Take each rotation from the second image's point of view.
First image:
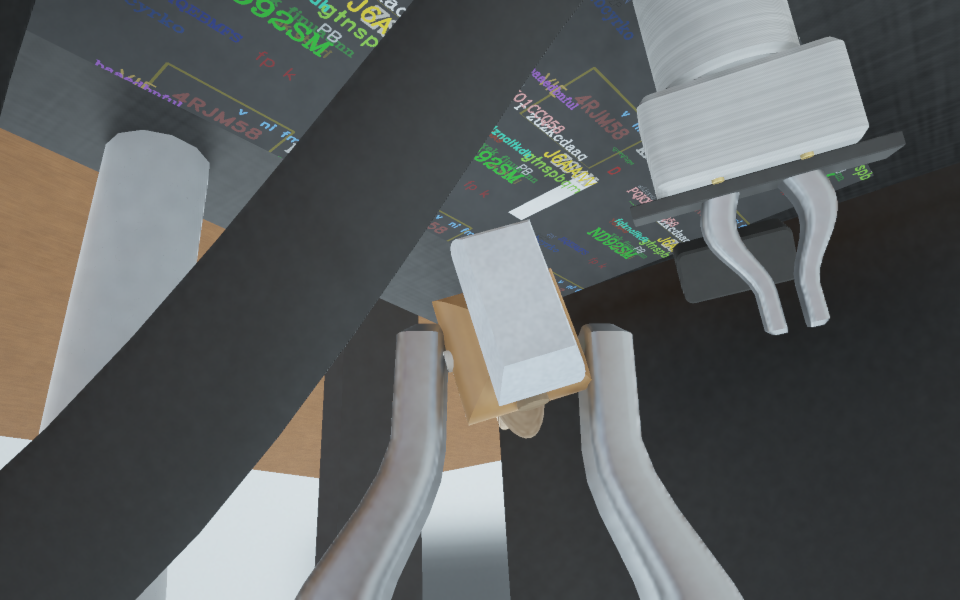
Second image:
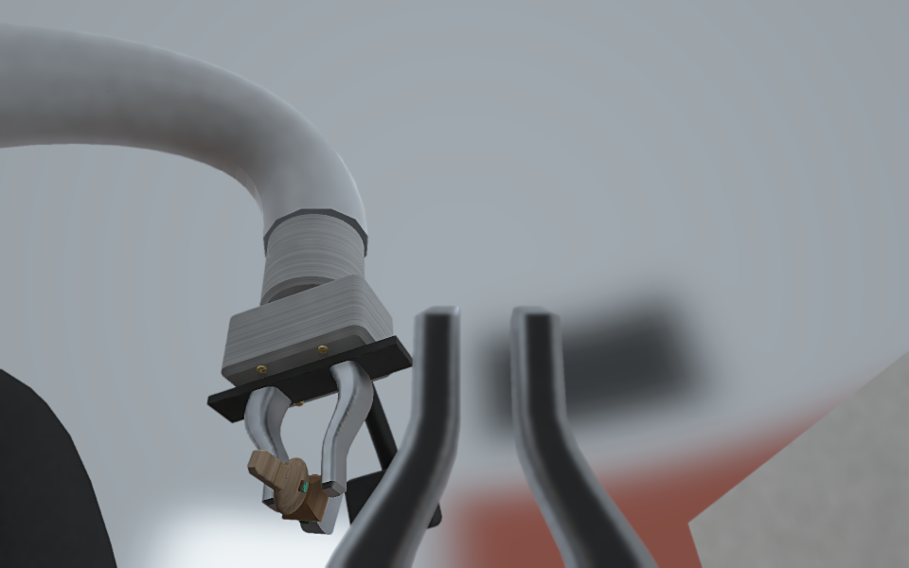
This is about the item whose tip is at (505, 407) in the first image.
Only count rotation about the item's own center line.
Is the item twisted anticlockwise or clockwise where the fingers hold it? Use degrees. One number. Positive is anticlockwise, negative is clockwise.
-17.2
